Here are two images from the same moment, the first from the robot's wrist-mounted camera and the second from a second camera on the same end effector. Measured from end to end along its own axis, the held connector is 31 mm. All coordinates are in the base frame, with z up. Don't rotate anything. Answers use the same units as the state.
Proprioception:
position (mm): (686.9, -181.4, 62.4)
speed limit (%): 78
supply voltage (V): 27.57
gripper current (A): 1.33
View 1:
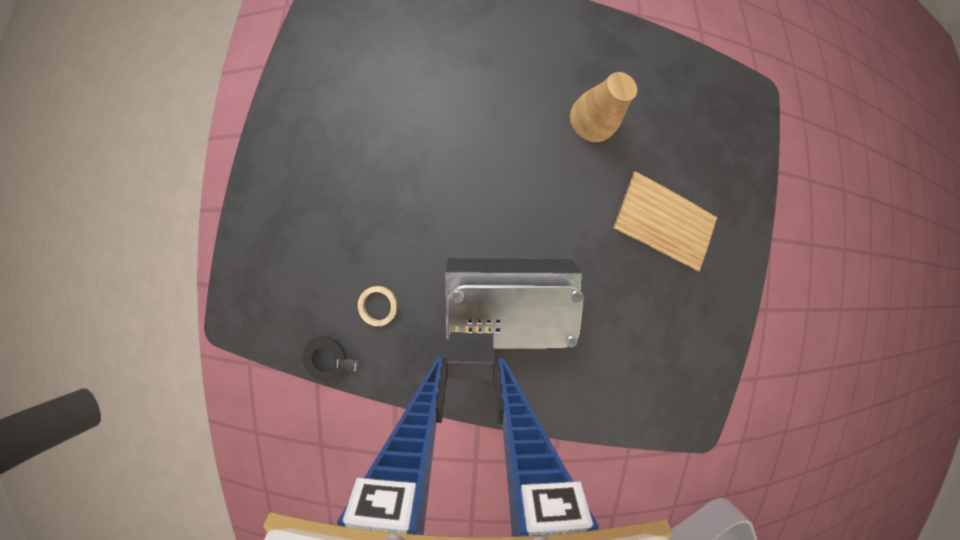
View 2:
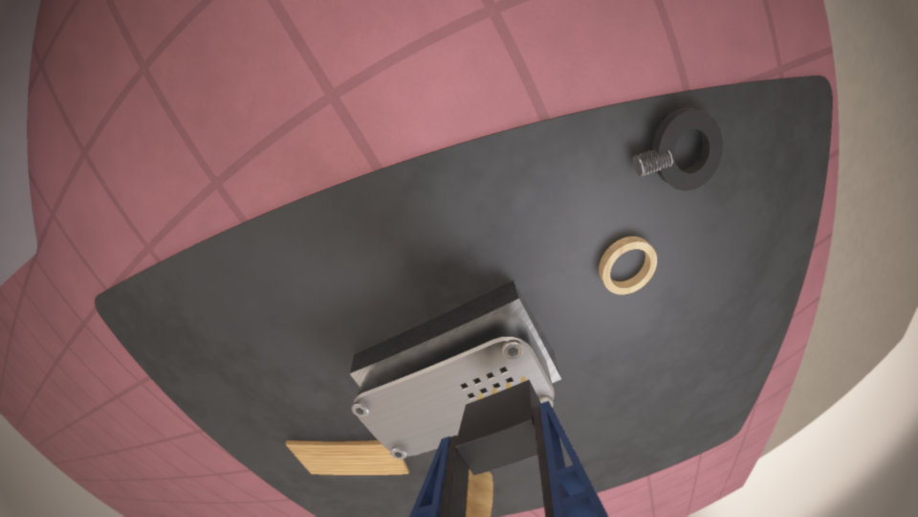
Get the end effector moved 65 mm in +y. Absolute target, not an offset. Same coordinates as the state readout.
(686.9, -116.4, 62.4)
